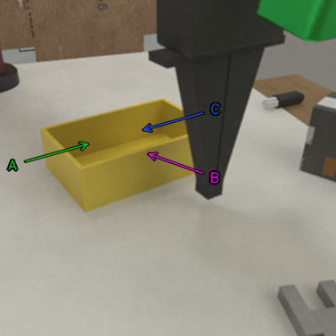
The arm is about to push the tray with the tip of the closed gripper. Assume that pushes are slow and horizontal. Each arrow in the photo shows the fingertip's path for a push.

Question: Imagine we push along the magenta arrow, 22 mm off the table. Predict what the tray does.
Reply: It slides along with almost no turn.

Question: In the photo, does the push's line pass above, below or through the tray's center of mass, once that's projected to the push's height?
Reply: Through it

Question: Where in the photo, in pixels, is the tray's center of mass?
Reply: (129, 153)
